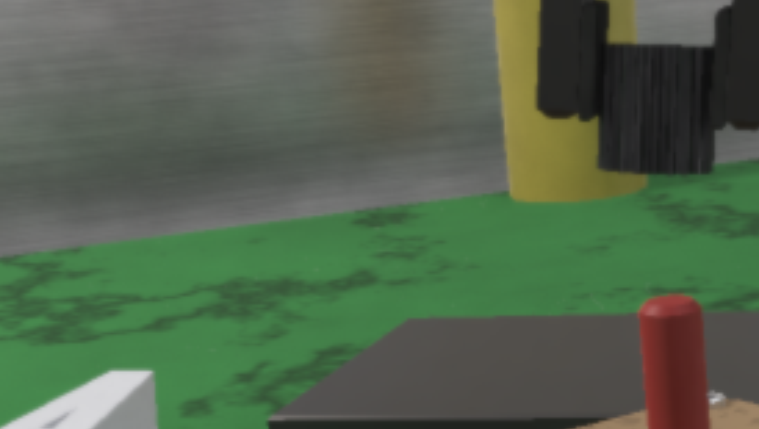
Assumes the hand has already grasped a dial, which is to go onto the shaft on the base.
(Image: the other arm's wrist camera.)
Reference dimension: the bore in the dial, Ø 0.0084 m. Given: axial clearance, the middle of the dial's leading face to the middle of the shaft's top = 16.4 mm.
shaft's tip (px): (669, 300)
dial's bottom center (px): (655, 170)
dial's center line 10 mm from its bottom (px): (657, 92)
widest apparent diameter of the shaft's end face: 47 px
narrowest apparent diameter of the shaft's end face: 11 px
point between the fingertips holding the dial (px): (655, 120)
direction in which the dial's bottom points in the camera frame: [-0.03, 1.00, 0.09]
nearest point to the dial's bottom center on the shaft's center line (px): (660, 173)
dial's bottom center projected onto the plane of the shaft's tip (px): (664, 295)
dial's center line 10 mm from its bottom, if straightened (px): (649, 92)

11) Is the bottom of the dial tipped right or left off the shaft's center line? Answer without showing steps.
left

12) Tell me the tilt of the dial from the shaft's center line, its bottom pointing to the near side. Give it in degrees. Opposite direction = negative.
4

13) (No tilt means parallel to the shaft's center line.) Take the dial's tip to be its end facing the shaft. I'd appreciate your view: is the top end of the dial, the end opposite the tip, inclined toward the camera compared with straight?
No
